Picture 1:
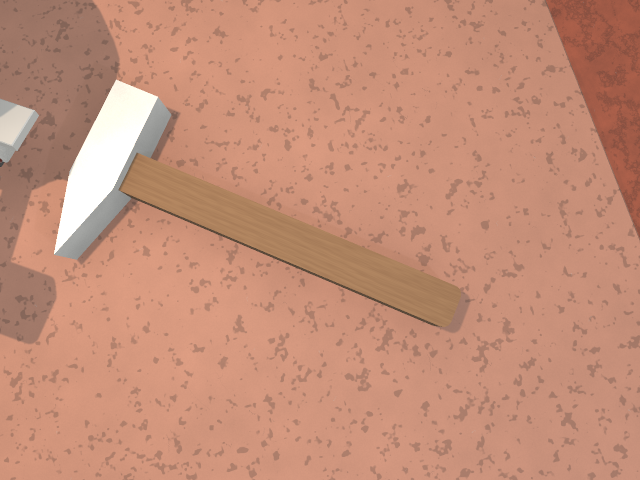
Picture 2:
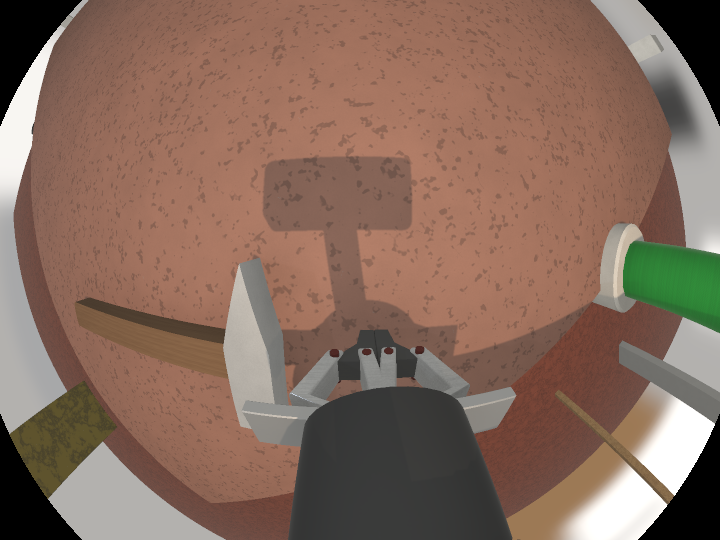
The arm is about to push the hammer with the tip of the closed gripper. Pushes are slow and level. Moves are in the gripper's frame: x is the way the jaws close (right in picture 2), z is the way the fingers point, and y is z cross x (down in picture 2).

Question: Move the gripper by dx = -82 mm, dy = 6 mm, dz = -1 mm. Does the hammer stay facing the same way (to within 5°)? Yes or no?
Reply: No
